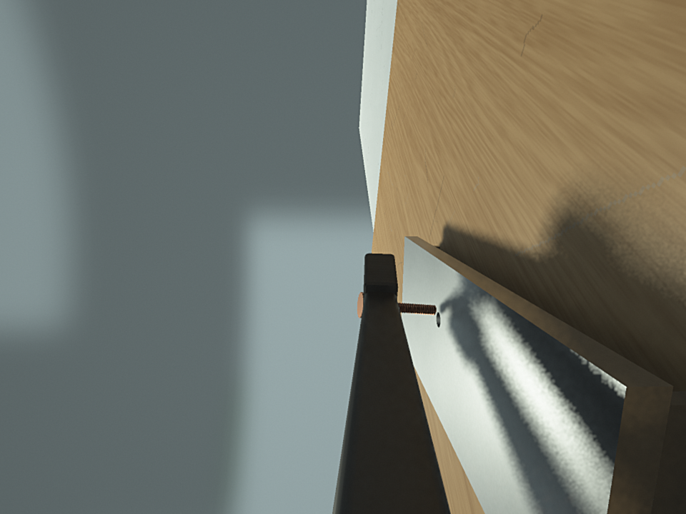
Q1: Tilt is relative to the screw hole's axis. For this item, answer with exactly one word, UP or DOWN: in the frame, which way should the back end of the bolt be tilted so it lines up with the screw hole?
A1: DOWN
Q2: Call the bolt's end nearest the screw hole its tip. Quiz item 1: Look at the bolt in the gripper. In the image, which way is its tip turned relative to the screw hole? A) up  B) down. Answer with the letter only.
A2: B
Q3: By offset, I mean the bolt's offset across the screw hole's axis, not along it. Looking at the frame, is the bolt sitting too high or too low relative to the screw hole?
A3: Too high
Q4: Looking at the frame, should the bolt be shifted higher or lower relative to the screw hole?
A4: Lower
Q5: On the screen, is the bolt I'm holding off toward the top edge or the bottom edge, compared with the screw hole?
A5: top
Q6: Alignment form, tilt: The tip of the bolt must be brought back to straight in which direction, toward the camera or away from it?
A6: The tip must be brought back 8.5° toward the camera.
